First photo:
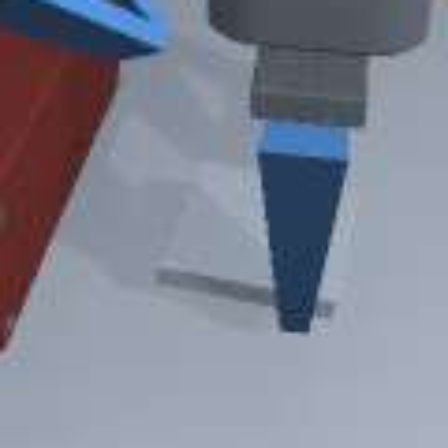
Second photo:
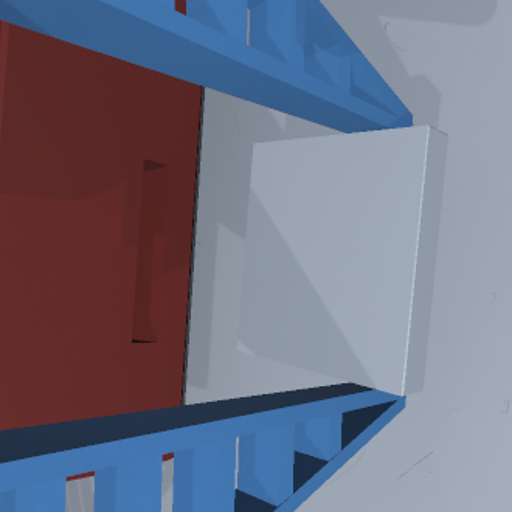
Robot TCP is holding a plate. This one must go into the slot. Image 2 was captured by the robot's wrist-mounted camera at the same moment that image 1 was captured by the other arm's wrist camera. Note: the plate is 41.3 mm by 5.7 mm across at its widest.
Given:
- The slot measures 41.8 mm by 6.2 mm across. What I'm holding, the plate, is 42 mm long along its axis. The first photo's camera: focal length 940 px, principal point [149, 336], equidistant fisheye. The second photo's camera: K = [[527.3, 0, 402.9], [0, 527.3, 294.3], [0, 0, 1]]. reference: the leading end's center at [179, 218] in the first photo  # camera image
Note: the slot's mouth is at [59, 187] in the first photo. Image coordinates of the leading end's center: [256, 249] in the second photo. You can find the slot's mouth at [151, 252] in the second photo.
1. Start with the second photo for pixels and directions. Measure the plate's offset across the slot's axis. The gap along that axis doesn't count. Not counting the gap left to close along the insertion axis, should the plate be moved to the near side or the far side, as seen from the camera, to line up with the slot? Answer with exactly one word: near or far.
near

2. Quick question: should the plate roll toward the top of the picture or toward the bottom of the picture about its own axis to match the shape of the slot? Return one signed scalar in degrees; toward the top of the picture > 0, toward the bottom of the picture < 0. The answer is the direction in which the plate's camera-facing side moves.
+2

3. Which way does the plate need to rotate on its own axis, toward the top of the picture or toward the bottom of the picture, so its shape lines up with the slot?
up

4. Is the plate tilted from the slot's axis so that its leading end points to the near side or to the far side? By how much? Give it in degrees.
far side, 1°

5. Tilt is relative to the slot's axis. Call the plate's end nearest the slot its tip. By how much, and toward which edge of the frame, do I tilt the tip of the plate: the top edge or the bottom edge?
5° toward the bottom edge

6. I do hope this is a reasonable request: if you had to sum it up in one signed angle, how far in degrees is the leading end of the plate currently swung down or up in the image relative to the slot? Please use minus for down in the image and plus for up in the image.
+5°
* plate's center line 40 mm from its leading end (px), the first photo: [337, 250]
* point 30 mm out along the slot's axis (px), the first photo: [176, 202]
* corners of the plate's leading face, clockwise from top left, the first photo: [200, 161], [199, 178], [156, 283], [156, 266]
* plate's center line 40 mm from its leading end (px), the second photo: [414, 262]
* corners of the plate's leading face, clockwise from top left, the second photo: [252, 143], [275, 150], [259, 348], [235, 350]
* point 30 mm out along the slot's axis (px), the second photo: [231, 247]
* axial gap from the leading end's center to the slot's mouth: 31 mm
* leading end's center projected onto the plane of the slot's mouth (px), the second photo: [173, 253]
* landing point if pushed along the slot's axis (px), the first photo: [60, 203]
